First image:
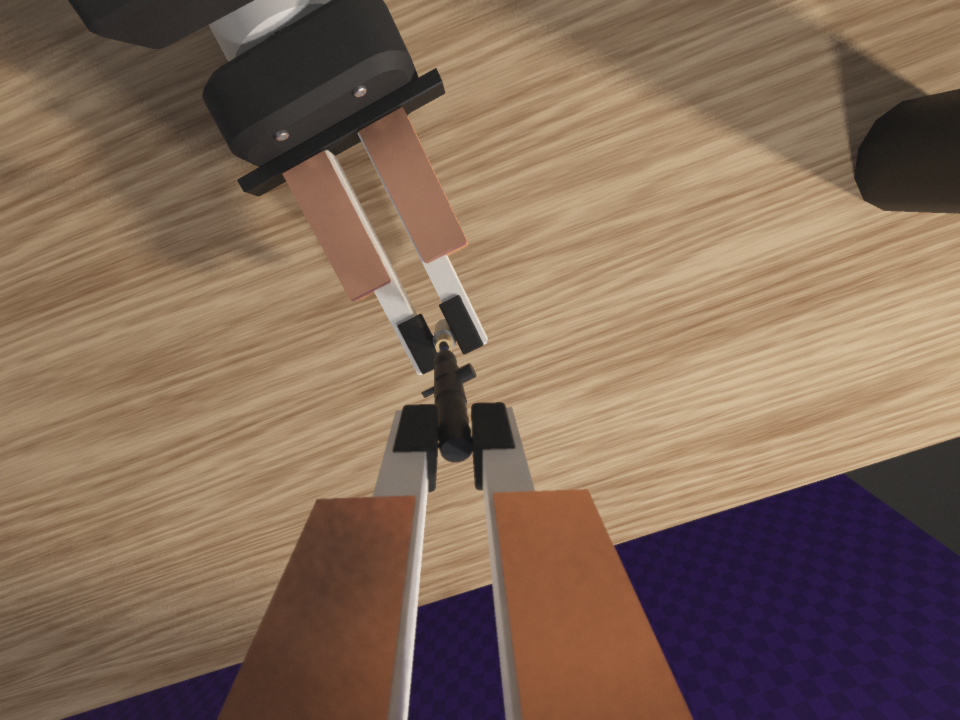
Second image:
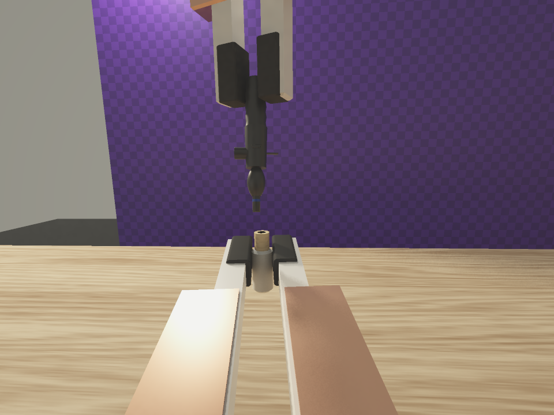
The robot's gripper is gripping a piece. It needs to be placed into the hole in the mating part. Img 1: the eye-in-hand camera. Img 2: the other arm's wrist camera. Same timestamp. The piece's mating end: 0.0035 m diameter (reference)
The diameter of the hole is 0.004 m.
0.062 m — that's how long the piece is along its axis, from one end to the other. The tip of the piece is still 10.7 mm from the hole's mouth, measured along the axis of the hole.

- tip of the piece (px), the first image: (443, 344)
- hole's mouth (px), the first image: (444, 347)
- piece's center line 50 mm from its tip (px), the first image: (453, 423)
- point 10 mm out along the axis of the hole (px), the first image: (443, 355)
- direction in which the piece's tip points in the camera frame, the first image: [-0.13, -0.51, 0.85]
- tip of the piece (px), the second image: (256, 212)
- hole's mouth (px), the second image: (261, 232)
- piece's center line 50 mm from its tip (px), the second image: (255, 106)
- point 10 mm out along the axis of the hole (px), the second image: (261, 211)
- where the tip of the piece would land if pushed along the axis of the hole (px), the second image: (257, 234)
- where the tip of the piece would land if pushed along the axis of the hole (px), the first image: (444, 336)
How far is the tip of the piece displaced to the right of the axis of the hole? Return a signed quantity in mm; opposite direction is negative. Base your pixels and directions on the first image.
-0.3
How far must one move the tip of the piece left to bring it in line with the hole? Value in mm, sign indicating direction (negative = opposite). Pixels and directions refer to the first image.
-0.3
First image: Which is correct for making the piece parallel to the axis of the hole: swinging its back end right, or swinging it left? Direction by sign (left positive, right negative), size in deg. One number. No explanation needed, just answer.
5
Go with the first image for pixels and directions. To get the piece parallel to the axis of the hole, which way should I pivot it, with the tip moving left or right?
right
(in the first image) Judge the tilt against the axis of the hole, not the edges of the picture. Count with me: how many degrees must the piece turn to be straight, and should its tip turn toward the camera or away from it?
11 degrees, away from the camera.
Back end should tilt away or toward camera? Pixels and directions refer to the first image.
toward
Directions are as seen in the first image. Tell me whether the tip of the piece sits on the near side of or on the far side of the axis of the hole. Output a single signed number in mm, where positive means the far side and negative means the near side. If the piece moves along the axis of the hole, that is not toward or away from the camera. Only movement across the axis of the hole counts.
-4.7
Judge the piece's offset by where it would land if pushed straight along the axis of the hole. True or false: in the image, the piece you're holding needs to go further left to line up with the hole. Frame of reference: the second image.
False
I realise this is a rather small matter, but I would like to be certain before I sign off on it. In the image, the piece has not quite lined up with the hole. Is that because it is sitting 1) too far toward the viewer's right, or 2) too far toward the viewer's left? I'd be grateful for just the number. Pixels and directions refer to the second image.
2
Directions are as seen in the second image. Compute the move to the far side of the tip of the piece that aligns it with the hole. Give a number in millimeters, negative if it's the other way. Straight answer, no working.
4.1
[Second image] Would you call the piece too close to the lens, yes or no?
Yes
